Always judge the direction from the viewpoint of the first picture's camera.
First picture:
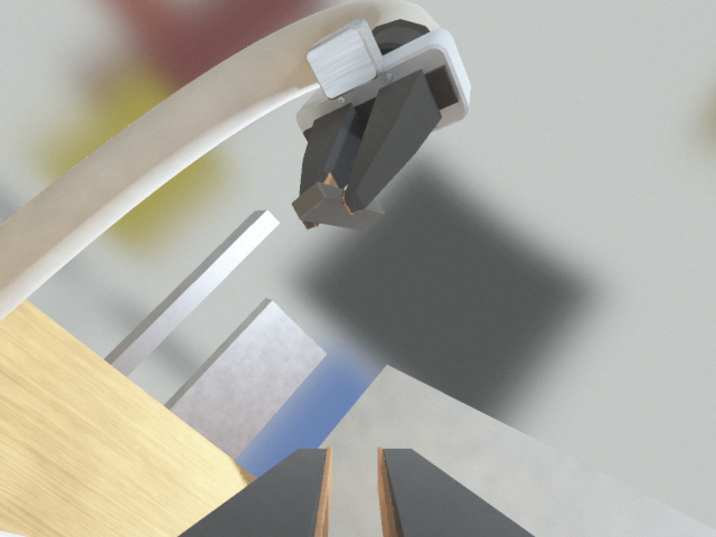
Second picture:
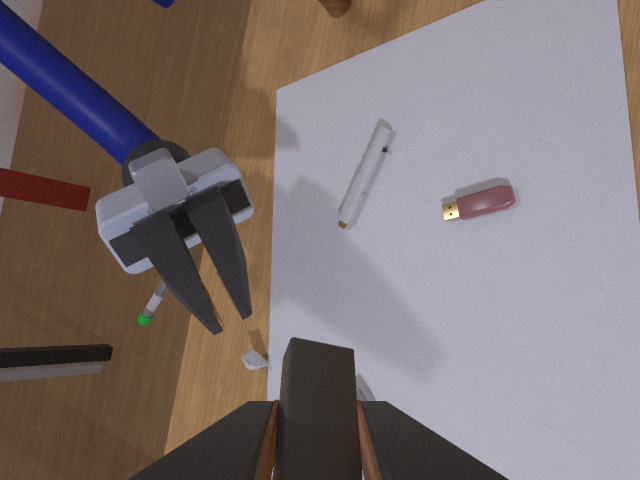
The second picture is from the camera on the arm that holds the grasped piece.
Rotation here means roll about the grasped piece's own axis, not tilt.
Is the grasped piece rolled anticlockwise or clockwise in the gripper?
anticlockwise
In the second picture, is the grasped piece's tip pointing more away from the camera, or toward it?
away
